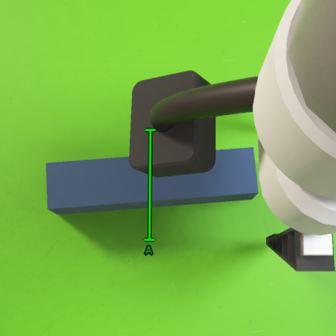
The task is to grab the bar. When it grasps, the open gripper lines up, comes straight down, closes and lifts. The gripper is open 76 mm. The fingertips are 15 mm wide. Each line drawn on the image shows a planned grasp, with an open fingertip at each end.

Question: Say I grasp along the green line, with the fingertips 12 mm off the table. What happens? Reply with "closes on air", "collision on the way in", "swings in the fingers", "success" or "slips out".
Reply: success
